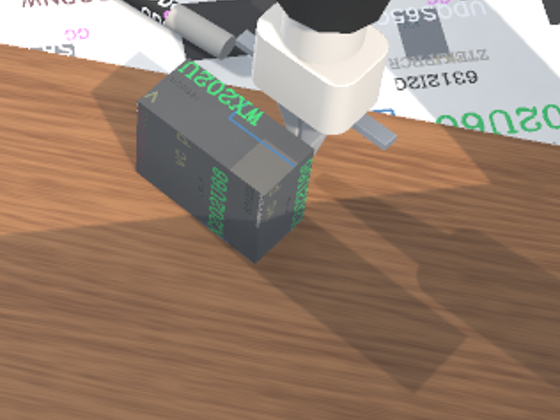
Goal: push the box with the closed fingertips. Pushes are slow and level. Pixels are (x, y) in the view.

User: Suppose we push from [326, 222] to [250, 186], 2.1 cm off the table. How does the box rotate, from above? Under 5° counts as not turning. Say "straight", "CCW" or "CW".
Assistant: straight
